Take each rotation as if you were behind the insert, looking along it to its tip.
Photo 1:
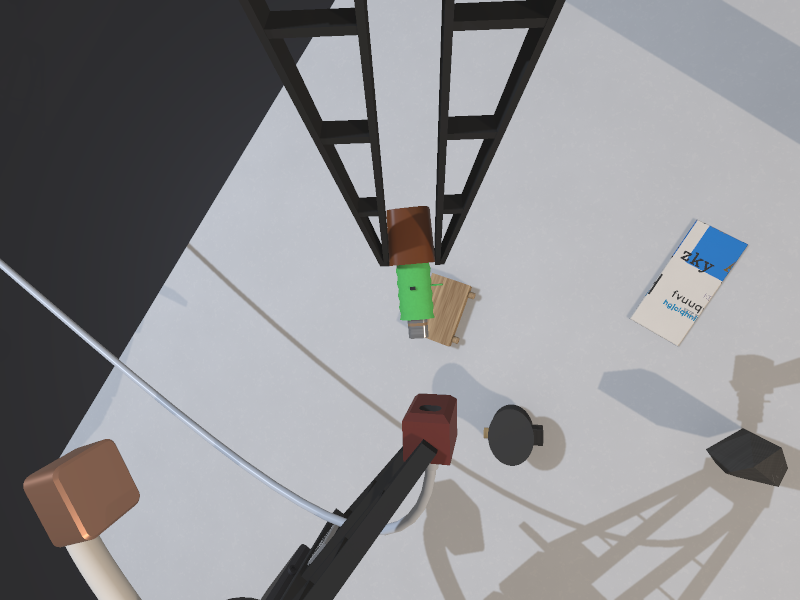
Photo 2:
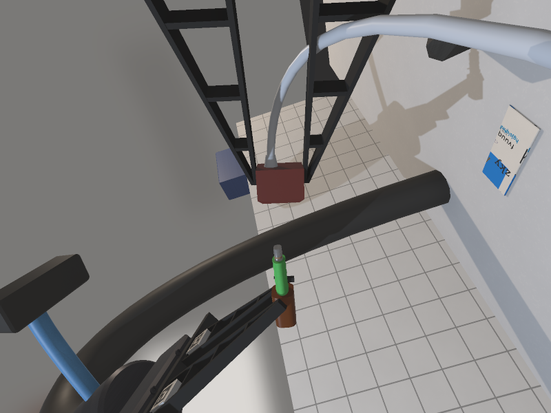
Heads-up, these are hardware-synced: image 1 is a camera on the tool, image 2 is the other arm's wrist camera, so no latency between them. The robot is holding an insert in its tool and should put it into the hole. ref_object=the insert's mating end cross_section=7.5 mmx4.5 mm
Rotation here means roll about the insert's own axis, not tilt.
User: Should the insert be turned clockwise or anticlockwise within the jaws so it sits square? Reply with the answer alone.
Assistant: Anticlockwise
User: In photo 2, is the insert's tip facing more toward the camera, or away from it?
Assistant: Toward
